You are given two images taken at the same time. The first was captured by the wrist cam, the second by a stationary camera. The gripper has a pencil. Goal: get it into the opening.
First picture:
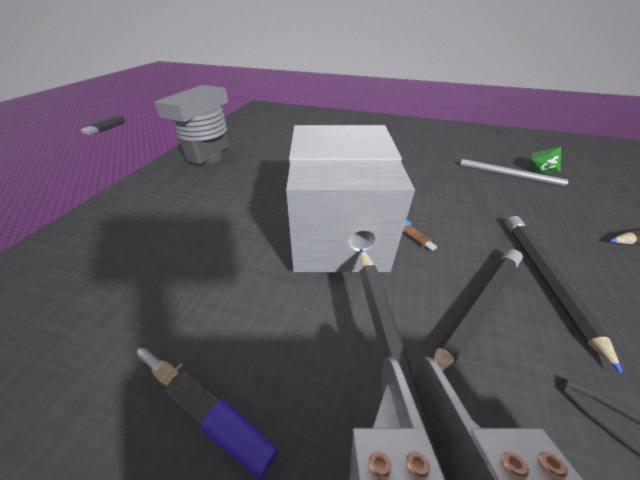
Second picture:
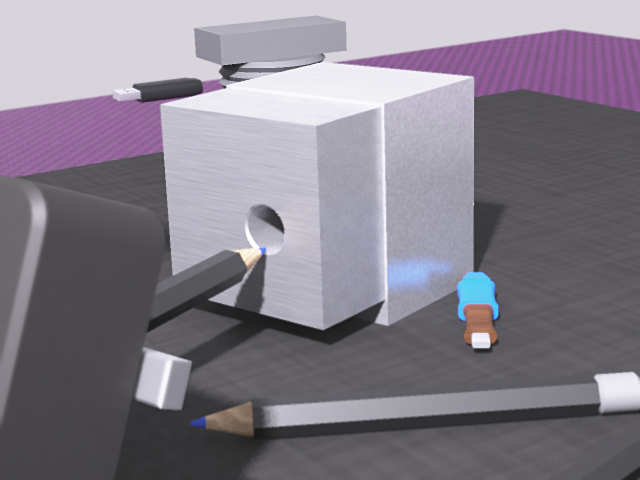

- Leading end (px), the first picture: (361, 249)
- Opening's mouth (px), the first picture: (362, 240)
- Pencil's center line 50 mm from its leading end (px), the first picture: (389, 340)
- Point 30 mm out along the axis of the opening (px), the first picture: (371, 288)
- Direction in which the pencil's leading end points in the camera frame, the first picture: [-0.10, -0.70, 0.71]
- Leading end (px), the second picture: (264, 249)
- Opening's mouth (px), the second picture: (264, 229)
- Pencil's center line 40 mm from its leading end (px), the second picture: (171, 298)
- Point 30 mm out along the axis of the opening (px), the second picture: (186, 258)
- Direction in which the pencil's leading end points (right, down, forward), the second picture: [0.54, -0.29, 0.79]
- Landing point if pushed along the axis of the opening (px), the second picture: (266, 248)
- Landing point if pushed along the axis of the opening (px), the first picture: (361, 248)
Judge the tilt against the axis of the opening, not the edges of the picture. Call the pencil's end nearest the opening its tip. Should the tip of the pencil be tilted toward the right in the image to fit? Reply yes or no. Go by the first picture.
yes
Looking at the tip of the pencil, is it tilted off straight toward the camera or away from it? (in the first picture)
Toward
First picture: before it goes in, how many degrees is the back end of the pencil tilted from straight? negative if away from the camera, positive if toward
-3°
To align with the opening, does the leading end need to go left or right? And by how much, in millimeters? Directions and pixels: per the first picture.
Right, 1.1 mm
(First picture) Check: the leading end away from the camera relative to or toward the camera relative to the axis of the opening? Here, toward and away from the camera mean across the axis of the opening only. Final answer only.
Away
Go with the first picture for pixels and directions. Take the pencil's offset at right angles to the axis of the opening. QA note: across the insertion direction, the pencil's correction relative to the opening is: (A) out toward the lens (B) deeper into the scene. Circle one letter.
A
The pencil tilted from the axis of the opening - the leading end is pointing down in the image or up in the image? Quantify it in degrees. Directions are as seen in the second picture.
Up, 4 degrees
